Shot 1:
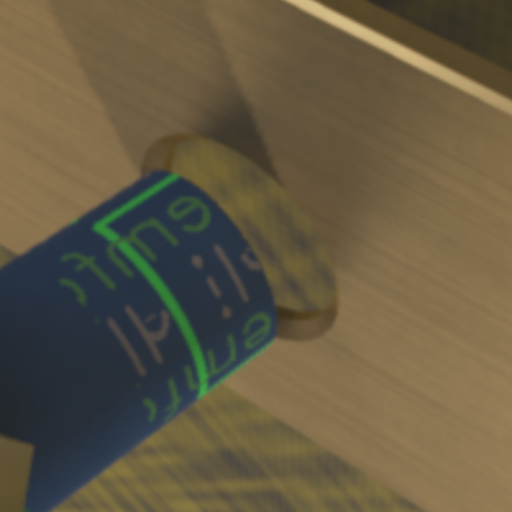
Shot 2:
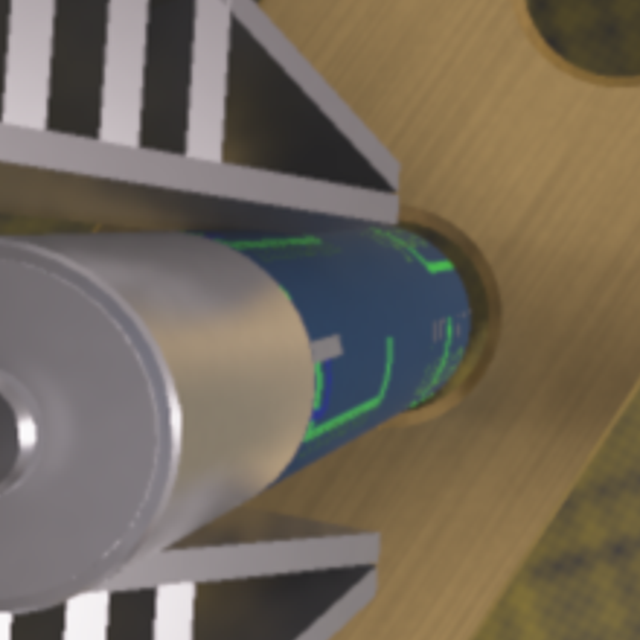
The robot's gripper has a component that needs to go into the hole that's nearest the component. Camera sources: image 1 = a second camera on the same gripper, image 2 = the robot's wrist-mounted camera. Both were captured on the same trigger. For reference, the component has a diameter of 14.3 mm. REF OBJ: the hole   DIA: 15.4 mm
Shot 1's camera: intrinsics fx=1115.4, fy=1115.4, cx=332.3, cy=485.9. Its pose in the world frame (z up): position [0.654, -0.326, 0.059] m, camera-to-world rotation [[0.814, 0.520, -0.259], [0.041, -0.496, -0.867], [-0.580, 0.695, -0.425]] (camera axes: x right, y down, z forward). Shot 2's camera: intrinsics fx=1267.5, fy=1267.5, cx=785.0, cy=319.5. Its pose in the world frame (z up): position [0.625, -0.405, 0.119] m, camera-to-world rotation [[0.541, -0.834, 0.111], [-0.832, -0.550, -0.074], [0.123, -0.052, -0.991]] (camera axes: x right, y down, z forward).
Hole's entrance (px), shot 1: (237, 244)
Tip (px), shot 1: (210, 261)
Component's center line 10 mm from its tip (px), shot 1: (97, 339)
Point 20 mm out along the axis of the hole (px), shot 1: (41, 435)
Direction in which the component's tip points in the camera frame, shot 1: [0.71, -0.60, 0.38]
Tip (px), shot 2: (377, 318)
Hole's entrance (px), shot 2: (387, 315)
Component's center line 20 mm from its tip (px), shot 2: (280, 345)
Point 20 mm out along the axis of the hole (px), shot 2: (327, 297)
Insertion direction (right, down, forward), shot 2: [-0.12, 0.05, 0.99]
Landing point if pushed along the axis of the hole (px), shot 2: (383, 320)
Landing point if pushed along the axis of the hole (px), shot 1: (232, 240)
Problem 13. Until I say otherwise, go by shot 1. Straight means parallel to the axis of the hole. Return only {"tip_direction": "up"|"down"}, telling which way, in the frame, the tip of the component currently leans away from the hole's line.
{"tip_direction": "down"}
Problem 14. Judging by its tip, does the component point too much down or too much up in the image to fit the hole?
down
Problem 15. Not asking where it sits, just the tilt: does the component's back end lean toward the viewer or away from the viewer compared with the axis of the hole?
Away
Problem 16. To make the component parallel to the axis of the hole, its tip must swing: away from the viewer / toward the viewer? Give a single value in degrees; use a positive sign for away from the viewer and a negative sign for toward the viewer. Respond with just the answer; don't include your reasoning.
5
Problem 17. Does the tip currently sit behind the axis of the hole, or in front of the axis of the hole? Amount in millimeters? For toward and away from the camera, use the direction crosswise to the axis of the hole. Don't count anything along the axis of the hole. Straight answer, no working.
0.2 mm behind
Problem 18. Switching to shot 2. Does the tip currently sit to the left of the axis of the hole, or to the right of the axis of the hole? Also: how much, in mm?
0.3 mm left
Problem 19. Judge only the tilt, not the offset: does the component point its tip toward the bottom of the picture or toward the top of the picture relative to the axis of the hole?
Up
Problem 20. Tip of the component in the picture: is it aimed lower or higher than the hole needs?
higher
